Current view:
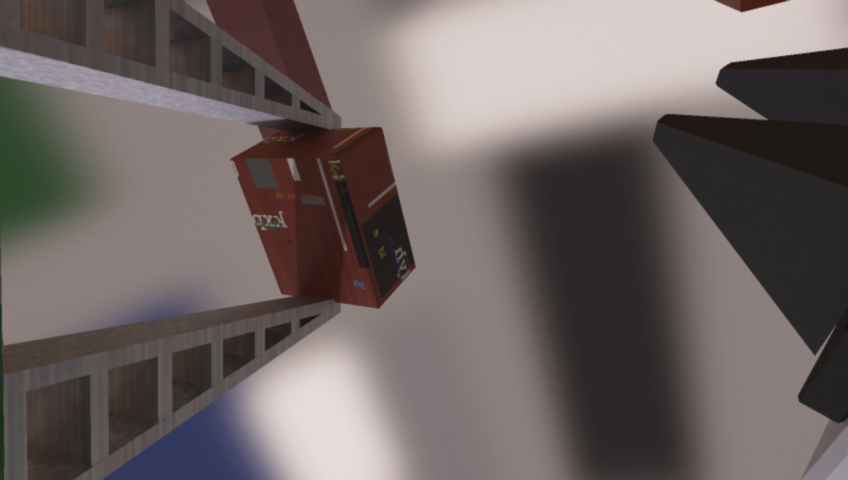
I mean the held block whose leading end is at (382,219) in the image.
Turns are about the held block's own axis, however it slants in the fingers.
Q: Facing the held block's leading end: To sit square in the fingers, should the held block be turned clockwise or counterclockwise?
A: Clockwise
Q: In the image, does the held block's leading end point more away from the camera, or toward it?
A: Toward
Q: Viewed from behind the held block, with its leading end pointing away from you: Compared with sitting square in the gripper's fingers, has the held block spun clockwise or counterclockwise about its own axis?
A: Clockwise
